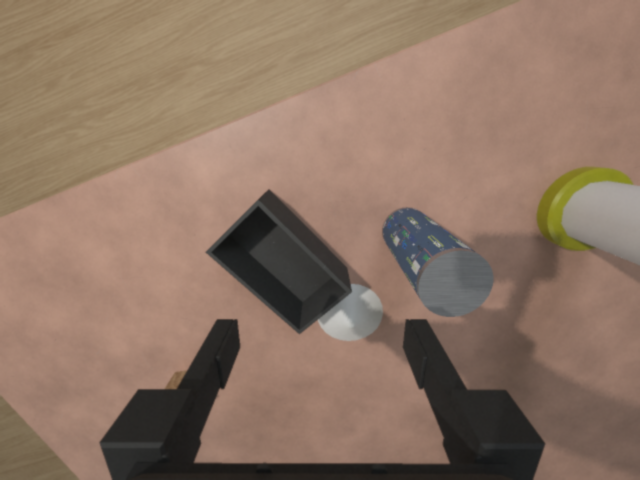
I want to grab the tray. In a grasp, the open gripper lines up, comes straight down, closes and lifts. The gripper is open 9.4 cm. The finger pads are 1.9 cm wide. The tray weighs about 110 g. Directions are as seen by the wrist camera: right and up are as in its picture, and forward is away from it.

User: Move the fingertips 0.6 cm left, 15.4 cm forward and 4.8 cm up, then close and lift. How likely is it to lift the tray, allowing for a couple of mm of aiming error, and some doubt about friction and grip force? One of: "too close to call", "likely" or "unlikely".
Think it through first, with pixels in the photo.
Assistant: Open fingertips: (272, 244) and (358, 244)
Their height above the table: 1.9 cm
Way in: clear.
The fingers overlap it by 4.1 cm from their tips.
Width at the pads: 2.2 cm
Once gripped, the pads press on it head-on.
Weight: about 110 g
Center of mass: (284, 258), 3.8 cm horizontally from the middle of where it's gripped
The pads can hold that.
Answer: likely

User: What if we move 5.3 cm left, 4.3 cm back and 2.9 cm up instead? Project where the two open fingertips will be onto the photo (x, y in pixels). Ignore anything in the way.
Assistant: (87, 297) and (308, 297)

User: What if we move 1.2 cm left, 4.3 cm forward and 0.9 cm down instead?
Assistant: (239, 325) and (370, 325)

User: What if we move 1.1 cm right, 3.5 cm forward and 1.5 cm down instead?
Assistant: (269, 338) and (405, 338)

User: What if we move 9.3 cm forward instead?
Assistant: (268, 299) and (373, 299)
